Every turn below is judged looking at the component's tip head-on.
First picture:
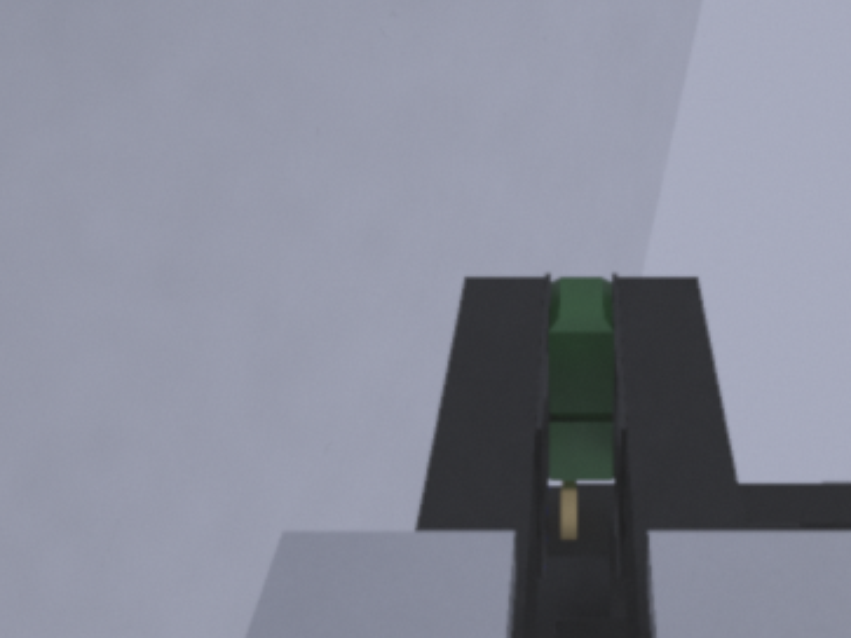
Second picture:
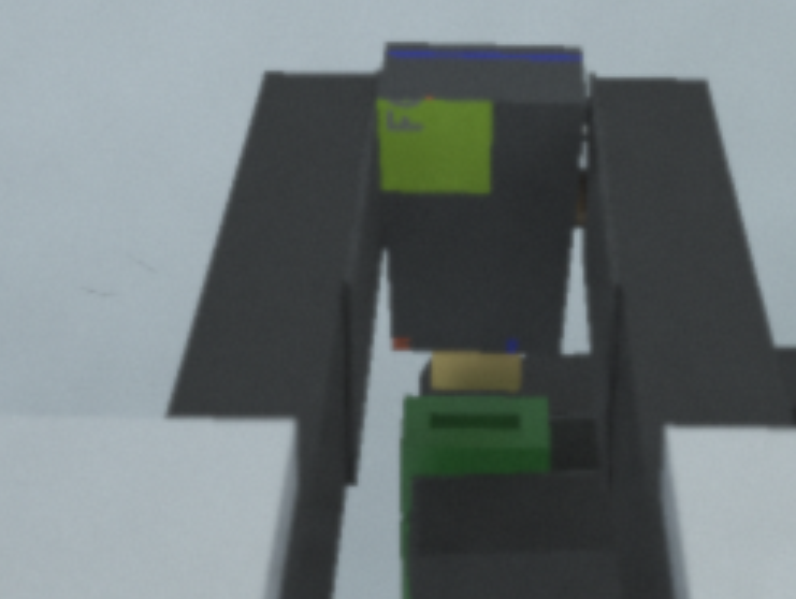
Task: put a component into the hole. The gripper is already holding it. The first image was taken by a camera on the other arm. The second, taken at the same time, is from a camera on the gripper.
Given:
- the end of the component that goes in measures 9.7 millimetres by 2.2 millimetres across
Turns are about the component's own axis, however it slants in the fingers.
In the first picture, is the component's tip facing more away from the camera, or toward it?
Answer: Toward
